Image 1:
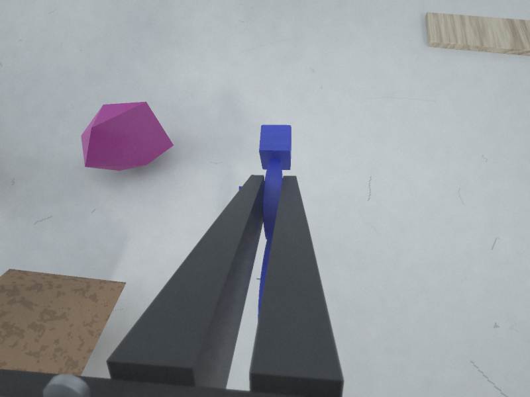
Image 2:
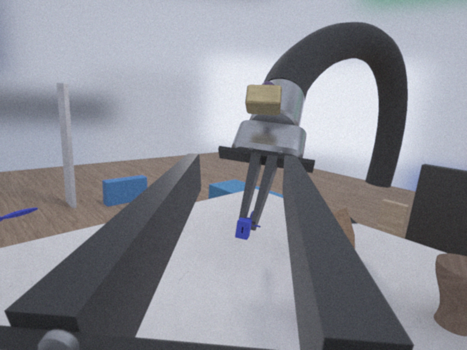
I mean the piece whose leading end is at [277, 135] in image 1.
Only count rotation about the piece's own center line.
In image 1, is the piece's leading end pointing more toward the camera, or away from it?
away
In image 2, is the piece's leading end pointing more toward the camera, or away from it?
toward
